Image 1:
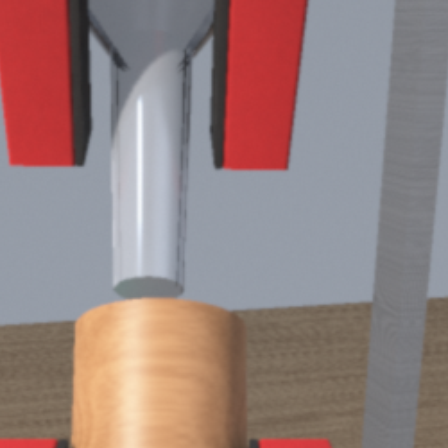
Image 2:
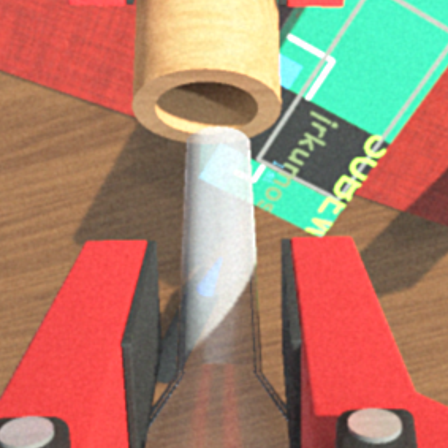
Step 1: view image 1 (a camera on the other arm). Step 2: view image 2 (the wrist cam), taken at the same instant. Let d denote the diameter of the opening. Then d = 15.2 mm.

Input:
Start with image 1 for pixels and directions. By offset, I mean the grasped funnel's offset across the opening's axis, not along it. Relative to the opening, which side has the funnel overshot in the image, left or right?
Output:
Left
